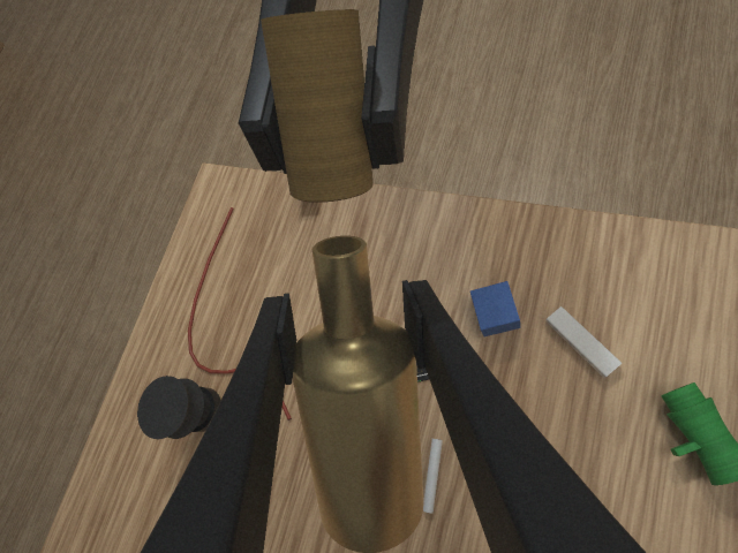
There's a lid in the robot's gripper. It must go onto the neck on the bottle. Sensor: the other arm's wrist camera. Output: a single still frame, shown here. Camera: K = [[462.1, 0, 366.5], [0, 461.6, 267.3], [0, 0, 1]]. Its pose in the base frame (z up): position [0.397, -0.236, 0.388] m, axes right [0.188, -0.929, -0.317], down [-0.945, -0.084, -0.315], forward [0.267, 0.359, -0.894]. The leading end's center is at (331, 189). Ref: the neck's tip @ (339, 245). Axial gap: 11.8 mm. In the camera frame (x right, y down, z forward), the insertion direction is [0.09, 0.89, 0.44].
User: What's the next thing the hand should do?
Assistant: It's lined up and straight, so slide it straight on.

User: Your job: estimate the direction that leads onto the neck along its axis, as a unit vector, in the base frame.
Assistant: [-0.71, 0.00, -0.70]

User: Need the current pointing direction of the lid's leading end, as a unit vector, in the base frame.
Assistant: [-0.71, 0.00, -0.70]

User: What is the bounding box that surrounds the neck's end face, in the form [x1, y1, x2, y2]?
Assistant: [311, 235, 366, 257]

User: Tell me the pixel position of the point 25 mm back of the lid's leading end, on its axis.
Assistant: (313, 43)

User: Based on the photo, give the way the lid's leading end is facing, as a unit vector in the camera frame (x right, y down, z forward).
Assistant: [0.09, 0.89, 0.44]

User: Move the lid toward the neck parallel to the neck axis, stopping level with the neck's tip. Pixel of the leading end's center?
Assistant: (339, 245)

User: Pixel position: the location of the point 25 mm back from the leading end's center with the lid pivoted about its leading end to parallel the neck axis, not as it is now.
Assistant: (313, 43)
